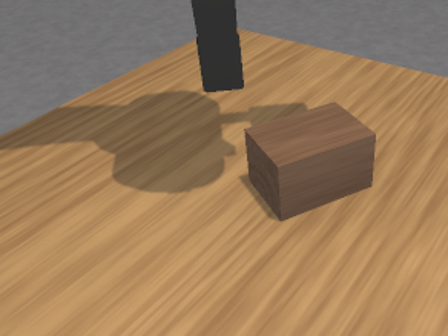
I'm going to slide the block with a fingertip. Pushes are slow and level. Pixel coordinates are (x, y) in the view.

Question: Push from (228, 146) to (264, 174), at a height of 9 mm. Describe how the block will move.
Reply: It slides, and turns counterclockwise by about 25° (seen from above).
